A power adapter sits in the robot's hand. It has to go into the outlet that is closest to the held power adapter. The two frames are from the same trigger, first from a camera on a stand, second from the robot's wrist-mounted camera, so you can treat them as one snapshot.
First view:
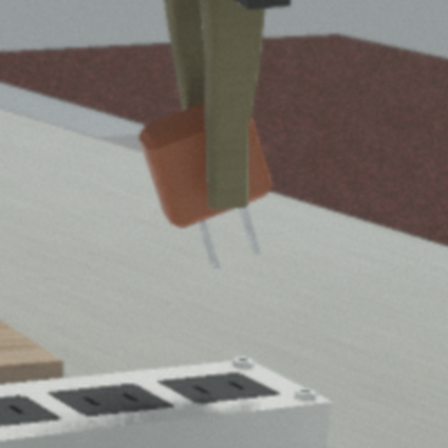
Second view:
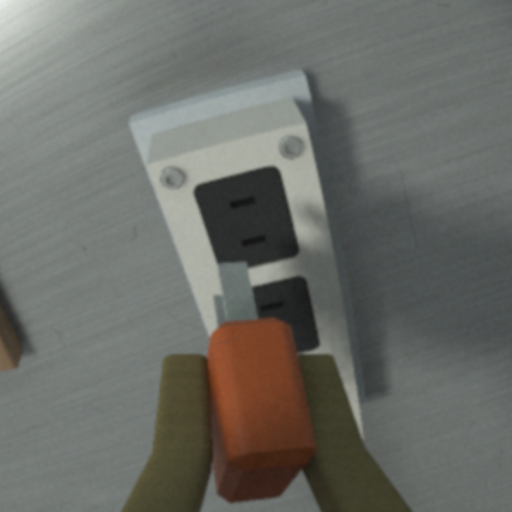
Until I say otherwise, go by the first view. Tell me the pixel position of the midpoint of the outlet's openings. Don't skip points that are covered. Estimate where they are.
[218, 387]

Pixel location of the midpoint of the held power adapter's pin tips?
[236, 259]

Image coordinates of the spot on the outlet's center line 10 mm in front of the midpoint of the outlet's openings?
[221, 355]

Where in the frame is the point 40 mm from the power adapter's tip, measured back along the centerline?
[198, 139]

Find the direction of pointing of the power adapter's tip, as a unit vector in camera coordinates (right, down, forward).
[0.30, 0.83, 0.46]

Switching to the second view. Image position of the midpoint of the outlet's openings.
[248, 222]

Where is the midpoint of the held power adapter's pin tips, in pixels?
[228, 279]

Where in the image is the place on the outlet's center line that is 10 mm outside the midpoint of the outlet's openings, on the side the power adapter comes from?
[251, 239]

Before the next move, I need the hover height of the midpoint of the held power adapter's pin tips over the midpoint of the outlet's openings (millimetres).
36.9 mm

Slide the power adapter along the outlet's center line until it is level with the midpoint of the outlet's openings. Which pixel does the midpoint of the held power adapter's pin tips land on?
[222, 208]

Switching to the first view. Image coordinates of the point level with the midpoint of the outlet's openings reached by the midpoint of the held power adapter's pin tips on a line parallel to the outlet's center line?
[225, 379]

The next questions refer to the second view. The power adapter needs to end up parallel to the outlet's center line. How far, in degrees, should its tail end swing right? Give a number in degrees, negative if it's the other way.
-4

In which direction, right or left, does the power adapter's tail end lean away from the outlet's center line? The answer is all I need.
Right

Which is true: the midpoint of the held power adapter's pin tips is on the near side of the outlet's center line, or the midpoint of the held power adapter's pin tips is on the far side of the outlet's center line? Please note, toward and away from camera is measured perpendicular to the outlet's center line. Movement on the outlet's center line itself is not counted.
Near side

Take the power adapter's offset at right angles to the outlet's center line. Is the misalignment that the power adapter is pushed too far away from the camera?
No

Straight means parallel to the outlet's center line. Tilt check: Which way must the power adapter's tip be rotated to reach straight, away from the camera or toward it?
The tip must be rotated 24° away from the camera.

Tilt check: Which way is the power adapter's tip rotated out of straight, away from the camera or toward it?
The tip is rotated 24° toward the camera.

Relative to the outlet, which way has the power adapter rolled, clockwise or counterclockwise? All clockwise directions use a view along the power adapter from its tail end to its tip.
Clockwise

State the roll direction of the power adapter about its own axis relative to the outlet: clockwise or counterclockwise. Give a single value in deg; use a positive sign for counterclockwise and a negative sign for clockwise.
-18

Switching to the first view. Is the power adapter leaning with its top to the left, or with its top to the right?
Top to the left

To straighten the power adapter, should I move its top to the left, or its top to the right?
Top to the right

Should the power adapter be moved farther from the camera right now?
No
